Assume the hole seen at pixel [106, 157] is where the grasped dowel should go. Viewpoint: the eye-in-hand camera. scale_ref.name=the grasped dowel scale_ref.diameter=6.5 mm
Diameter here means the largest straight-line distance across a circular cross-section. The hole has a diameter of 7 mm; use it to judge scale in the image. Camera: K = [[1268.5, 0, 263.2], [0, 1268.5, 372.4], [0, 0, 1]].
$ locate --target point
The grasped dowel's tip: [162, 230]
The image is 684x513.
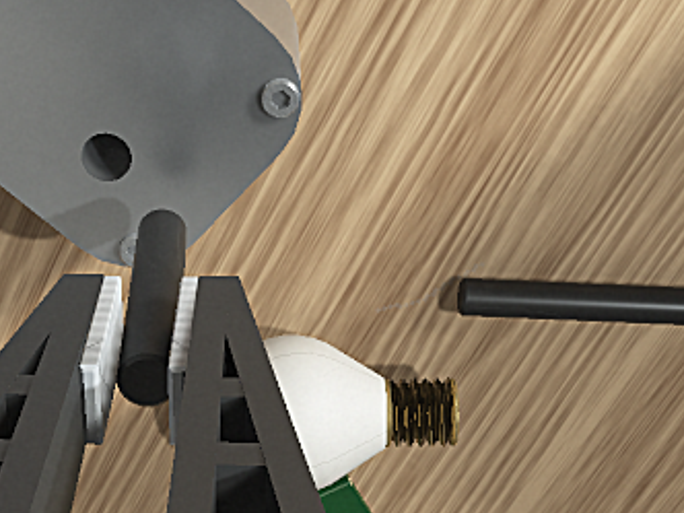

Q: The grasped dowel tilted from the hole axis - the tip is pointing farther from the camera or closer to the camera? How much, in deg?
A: 1° farther

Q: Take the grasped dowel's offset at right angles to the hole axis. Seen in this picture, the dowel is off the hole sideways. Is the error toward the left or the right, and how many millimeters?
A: Toward the right, 9.8 mm

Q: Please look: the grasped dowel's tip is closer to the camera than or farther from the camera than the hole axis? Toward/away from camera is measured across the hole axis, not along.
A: farther

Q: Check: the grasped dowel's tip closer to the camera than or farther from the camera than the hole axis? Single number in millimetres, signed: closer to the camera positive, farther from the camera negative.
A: -2.9

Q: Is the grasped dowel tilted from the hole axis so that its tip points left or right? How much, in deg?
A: 2° left
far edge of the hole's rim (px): [100, 180]
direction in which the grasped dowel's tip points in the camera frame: [-0.03, -0.49, 0.87]
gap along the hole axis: 12.4 mm
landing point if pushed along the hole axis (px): [169, 195]
